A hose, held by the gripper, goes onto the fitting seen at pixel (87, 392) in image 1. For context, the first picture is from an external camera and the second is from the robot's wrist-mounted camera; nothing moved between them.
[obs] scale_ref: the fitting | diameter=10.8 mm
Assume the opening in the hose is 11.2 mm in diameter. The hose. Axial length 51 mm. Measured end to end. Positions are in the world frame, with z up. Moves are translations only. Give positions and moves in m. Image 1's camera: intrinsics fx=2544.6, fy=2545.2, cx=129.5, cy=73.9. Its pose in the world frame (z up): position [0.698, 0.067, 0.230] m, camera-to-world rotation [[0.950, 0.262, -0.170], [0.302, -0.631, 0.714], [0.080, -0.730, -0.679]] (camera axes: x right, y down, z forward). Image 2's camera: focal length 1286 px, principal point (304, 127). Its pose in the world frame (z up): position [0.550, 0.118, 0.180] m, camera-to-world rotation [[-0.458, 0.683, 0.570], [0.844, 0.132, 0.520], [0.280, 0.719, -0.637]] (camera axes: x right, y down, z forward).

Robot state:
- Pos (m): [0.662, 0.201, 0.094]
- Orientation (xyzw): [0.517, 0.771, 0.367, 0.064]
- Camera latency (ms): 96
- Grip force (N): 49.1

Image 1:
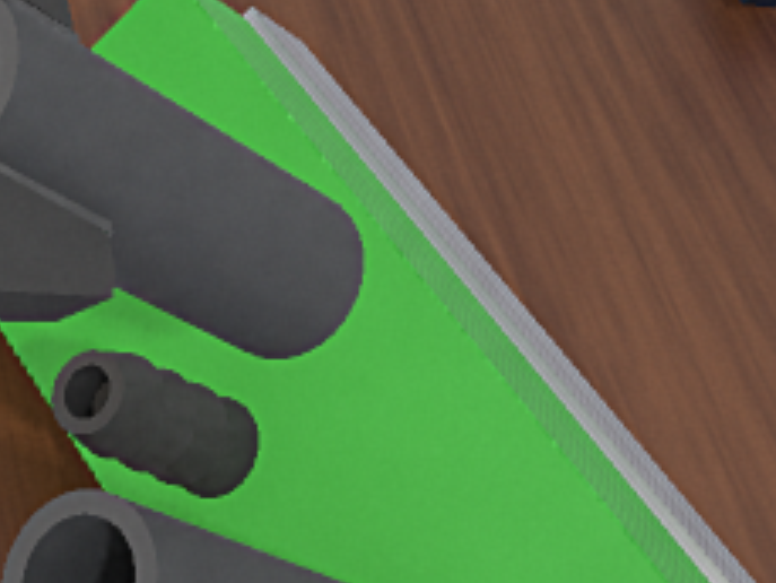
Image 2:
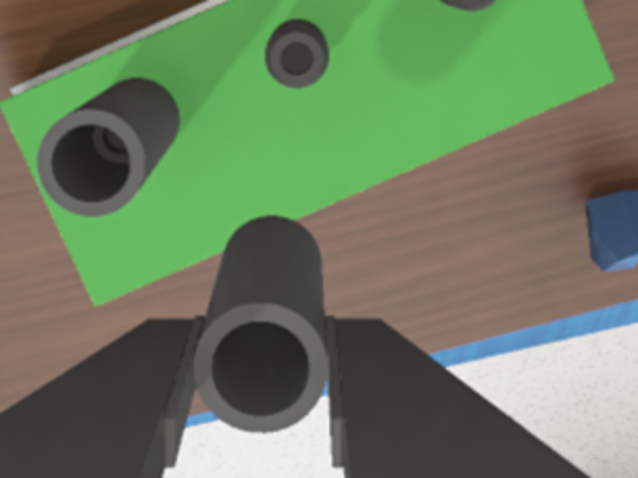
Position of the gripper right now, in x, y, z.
[0.662, 0.201, 0.094]
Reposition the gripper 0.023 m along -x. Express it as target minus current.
[-0.023, 0.000, 0.000]
